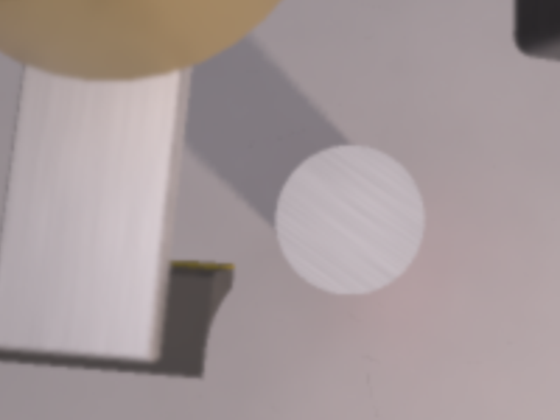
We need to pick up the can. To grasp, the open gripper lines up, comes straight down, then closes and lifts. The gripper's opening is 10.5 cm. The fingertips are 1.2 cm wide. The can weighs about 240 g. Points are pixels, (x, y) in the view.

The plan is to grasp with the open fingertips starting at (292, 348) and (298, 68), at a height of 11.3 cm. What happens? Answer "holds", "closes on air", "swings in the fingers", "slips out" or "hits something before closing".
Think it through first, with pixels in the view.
Way in: clear.
The fingers overlap it by 2.1 cm from their tips.
They meet a corner or a slope.
That's too steep for friction to hold.
Answer: slips out
